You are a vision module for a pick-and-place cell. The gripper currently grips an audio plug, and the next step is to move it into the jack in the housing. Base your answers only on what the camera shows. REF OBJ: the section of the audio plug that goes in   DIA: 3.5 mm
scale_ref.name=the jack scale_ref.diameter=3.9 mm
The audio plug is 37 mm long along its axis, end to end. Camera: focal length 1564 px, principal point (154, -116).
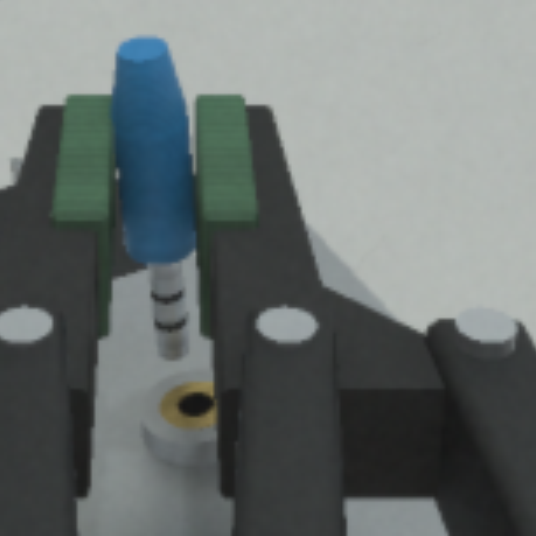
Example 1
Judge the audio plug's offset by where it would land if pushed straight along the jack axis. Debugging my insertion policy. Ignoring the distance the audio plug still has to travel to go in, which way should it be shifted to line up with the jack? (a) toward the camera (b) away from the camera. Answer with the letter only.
a
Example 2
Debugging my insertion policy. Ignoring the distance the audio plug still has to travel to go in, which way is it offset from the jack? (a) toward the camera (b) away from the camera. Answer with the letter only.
b
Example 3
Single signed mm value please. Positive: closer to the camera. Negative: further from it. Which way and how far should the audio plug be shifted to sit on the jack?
6
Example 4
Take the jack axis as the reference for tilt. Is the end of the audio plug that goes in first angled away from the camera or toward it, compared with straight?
away
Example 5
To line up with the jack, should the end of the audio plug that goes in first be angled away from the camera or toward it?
toward
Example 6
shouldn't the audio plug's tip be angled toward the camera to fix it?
yes
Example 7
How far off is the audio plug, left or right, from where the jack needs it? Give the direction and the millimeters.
2 mm left
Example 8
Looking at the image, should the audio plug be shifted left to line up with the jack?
No
